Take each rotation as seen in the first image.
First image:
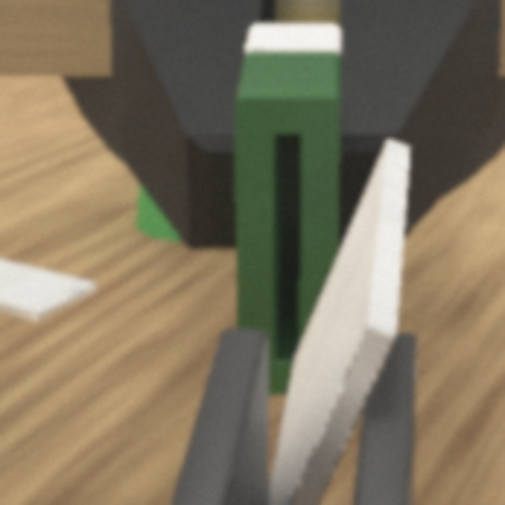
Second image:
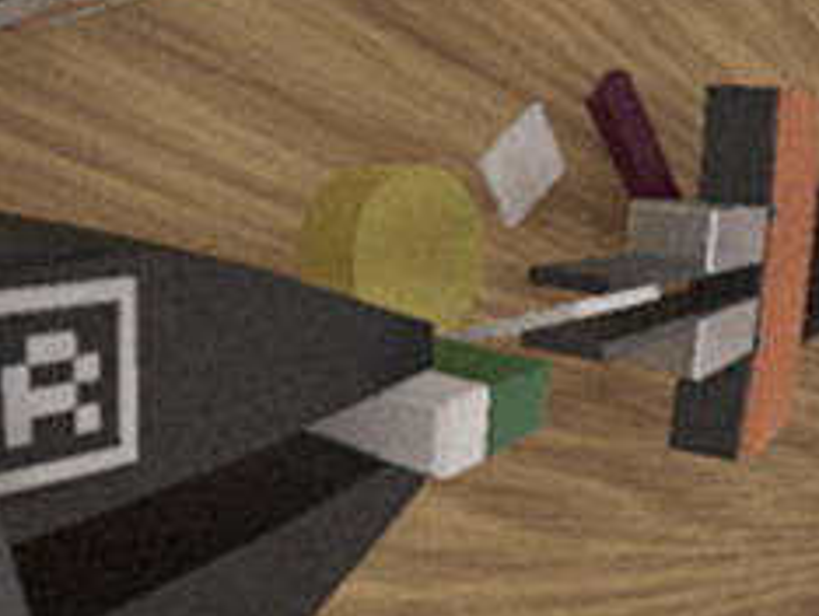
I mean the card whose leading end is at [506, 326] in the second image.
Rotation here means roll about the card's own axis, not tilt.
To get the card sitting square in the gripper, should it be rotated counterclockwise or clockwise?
counterclockwise
